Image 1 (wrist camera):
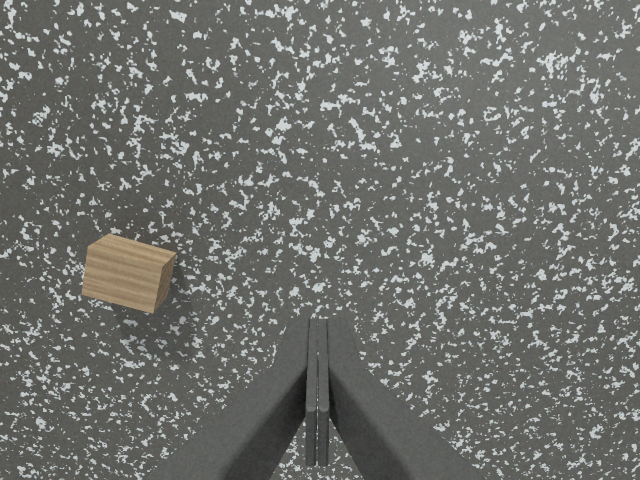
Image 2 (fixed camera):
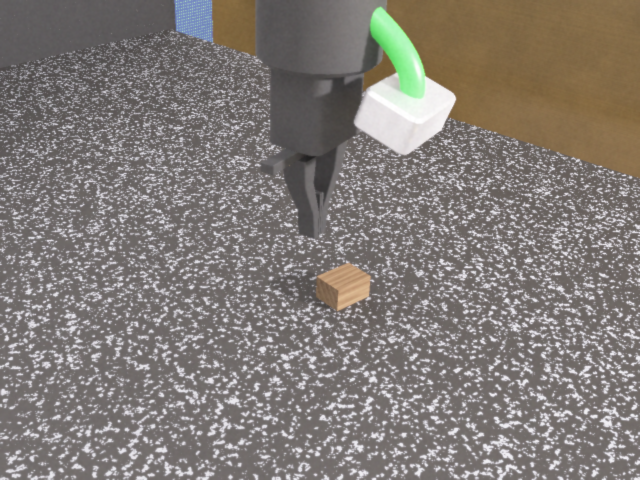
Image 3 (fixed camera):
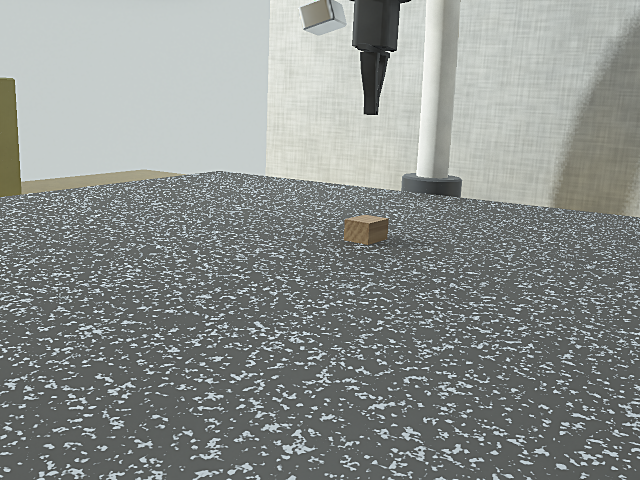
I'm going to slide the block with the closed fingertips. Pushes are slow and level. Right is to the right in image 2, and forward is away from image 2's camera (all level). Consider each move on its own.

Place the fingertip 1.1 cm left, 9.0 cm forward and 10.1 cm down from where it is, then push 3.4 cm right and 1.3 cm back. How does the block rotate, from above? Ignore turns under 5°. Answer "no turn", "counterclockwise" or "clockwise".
counterclockwise

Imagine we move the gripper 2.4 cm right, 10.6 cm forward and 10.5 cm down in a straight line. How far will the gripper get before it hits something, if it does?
About 13.2 cm

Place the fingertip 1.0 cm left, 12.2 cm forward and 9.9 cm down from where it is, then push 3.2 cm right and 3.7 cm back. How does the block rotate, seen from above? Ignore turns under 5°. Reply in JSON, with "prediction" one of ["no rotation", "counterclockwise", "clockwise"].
{"prediction": "counterclockwise"}

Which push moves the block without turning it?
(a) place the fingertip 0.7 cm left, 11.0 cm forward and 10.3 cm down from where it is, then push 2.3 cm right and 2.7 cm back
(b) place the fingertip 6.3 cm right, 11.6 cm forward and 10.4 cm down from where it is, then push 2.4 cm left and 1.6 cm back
(b)

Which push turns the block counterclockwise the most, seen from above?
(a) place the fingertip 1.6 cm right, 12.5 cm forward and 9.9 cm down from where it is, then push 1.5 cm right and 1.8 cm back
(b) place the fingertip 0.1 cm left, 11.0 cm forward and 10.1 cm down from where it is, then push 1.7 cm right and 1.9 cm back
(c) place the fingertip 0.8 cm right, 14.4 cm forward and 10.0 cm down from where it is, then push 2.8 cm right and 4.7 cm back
(b)

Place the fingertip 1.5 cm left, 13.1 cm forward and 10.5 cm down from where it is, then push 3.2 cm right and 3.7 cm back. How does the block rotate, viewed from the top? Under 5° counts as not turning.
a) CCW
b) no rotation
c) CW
a

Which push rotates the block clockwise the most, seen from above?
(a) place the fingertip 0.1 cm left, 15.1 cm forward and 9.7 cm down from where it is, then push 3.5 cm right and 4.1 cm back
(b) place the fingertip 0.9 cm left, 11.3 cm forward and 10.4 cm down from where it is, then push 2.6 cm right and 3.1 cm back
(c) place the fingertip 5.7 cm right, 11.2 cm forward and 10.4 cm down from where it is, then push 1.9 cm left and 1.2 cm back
(a)
